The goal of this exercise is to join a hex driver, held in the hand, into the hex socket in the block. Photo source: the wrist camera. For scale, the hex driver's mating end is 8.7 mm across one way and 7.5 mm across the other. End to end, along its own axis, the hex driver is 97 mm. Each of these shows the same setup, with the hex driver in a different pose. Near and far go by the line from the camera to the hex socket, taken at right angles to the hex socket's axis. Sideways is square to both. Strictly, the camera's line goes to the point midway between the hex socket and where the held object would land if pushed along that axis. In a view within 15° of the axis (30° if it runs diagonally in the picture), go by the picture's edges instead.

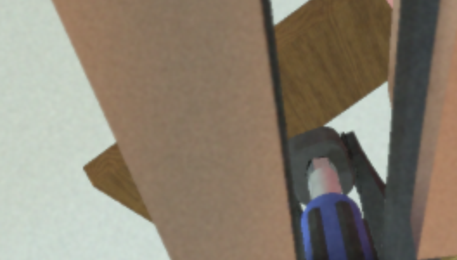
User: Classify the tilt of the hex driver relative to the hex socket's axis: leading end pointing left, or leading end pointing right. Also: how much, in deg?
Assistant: Right, 3 degrees

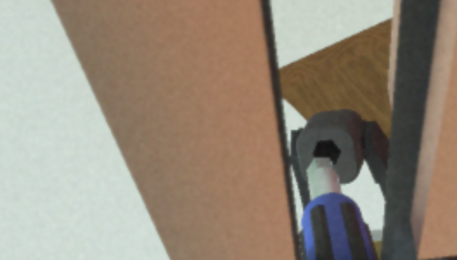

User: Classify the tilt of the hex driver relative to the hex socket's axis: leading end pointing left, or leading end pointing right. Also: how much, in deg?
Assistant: Left, 13 degrees

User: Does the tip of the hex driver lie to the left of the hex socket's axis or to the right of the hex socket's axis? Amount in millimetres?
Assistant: Right, 1 mm

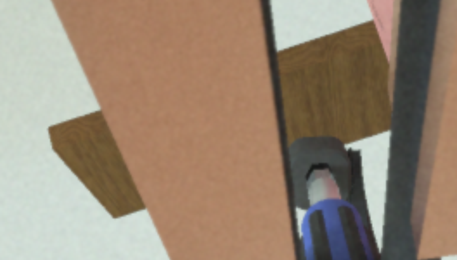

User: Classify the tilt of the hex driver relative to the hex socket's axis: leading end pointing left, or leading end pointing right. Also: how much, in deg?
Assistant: 0 degrees

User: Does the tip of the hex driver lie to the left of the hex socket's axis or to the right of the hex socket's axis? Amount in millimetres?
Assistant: 0 mm

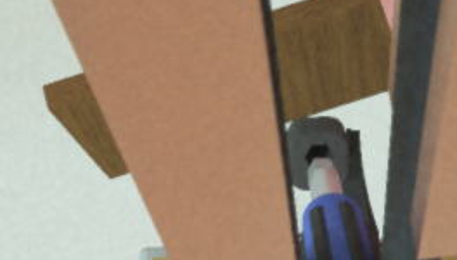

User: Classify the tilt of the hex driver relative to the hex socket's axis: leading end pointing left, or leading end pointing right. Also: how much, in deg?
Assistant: 0 degrees

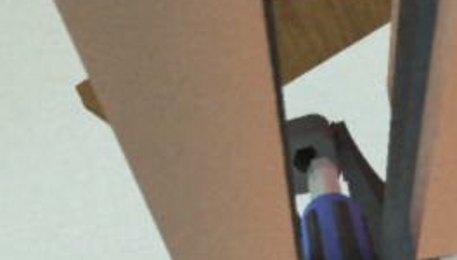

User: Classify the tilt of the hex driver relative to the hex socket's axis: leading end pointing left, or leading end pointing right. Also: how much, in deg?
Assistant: 0 degrees

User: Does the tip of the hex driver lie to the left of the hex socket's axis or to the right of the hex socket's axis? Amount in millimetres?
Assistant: Right, 4 mm

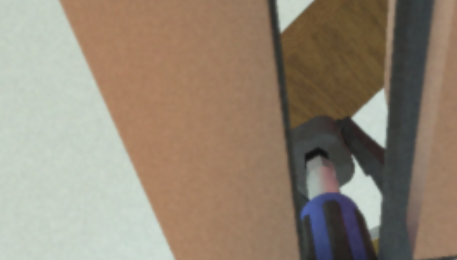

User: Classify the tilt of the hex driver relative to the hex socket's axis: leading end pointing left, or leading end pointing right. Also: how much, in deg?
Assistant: 0 degrees

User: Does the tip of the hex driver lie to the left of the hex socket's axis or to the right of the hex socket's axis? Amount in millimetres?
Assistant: 0 mm

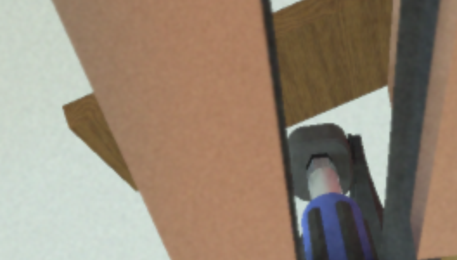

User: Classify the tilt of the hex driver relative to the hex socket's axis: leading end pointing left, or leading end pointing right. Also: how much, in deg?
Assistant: 0 degrees

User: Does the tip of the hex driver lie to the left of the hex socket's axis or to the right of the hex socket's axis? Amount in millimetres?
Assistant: 0 mm
